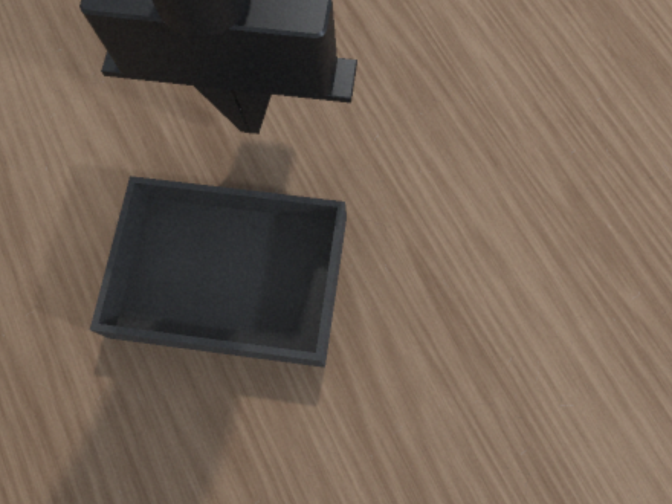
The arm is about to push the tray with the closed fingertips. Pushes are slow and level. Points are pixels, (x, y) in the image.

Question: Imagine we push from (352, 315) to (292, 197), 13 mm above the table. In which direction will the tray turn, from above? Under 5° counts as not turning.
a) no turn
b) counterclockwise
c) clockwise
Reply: b
